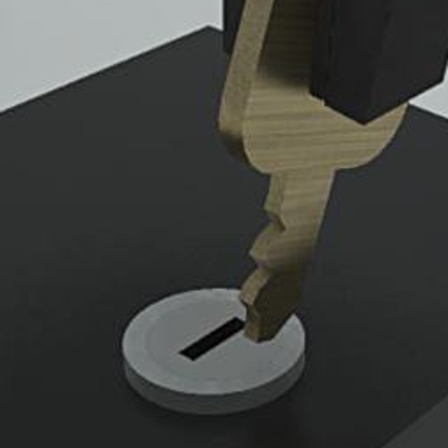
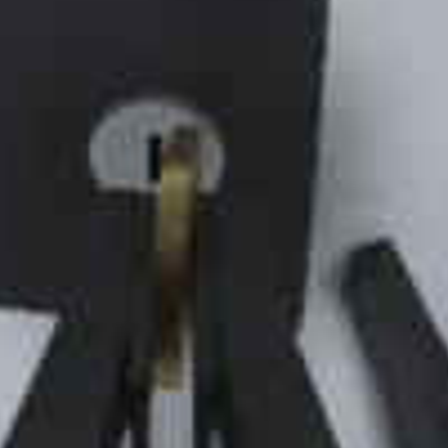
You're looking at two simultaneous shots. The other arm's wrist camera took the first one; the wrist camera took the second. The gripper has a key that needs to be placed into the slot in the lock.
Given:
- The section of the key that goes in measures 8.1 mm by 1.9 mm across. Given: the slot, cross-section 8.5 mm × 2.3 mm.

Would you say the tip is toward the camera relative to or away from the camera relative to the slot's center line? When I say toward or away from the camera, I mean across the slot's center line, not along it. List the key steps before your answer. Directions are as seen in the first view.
The first view: tip at (258, 338), slot at (214, 338)
The second view: tip at (196, 173), slot at (155, 159)
Let g be the gap along the axis, d the offset away from the first view's camera, and s the offset to the right in the first view
s ≈ 4.4 mm
In the first view it looks -0.1 mm out along the axis: 0.81 g + 0.58 d - 0.01 s = -0.1
In the second view it looks 0.7 mm out along the axis: 0.59 g - 0.48 d - 0.65 s = 0.7
Solving: g = 2.8 mm, d = -4.0 mm
=> Toward
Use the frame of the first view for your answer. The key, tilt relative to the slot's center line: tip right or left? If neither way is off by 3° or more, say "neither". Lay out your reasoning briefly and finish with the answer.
Tip at (258, 338)
20 mm back along its center line: (307, 152)
If it were straight, that would be at (257, 164)
The difference has a component of 51.9 px right
At about 10.53 px/mm, that's 51.9 / 10.53 = 4.9 mm
Its back end leans asin(4.9 / 20) = 14° that way, so its tip points left
=> Left
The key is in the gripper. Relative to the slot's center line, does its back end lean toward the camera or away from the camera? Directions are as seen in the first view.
Away
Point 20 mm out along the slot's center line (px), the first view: (211, 170)
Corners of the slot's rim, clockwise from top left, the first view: (177, 353), (235, 316), (251, 324), (193, 361)
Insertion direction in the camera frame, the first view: [-0.07, 0.86, 0.50]
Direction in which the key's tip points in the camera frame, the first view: [-0.28, 0.93, 0.24]
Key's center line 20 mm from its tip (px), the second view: (185, 220)
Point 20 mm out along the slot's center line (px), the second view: (134, 251)
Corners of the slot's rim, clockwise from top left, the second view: (147, 134), (163, 135), (163, 185), (147, 183)
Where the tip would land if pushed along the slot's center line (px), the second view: (198, 162)
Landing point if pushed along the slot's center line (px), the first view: (258, 360)
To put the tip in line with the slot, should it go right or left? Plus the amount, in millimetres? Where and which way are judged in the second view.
5.8 mm left
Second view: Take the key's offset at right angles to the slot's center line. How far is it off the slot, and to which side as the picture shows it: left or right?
5.8 mm to the right
